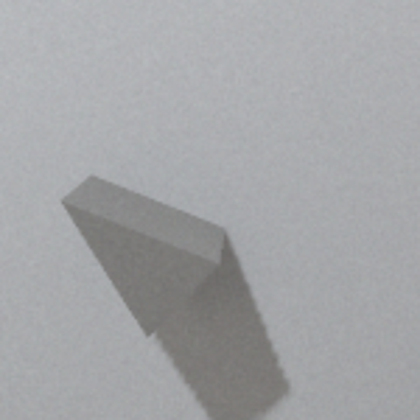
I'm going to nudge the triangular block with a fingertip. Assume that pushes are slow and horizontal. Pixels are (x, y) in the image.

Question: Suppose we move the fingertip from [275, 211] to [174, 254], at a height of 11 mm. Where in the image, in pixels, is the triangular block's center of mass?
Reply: [151, 249]

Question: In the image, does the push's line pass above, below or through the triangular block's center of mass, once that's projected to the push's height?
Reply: Below it

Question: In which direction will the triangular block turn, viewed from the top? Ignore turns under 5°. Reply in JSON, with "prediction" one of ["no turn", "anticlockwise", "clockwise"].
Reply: {"prediction": "clockwise"}
